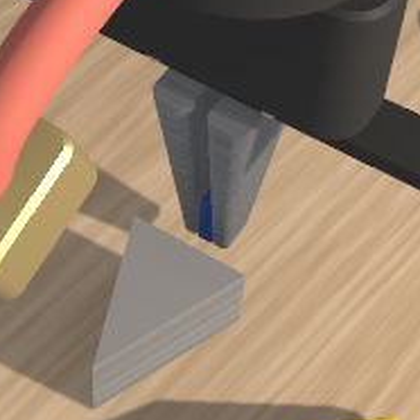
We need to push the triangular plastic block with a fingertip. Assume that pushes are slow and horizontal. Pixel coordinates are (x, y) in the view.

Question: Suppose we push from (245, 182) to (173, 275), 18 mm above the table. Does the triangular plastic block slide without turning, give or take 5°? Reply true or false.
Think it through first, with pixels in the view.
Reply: In the view, it goes mostly down.
The center of mass is at (157, 306). Projected to the push's height, it's at (157, 295).
The push's line passes through the center of mass.
Pushing down, through the center of mass, slides it with almost no turn.
Answer: true
